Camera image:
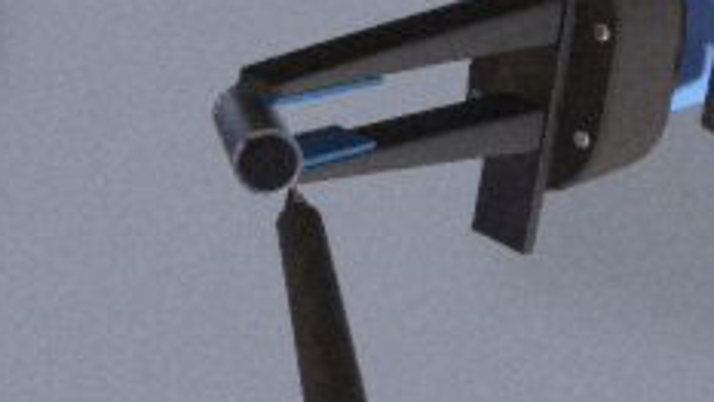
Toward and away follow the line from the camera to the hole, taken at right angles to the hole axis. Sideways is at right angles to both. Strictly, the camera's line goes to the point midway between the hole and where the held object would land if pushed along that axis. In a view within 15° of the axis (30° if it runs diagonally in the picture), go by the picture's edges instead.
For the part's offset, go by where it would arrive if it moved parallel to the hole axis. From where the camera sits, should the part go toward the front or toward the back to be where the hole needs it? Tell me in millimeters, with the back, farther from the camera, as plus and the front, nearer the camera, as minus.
-4 mm
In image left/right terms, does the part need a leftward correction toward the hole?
Yes
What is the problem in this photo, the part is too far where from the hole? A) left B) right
B
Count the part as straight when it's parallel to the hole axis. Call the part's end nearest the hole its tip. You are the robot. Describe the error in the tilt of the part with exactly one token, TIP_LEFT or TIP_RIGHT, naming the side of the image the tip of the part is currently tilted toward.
TIP_RIGHT
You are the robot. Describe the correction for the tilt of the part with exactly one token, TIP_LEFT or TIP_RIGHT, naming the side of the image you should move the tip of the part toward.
TIP_LEFT
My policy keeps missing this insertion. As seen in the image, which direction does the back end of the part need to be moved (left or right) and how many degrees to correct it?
Right, 6 degrees
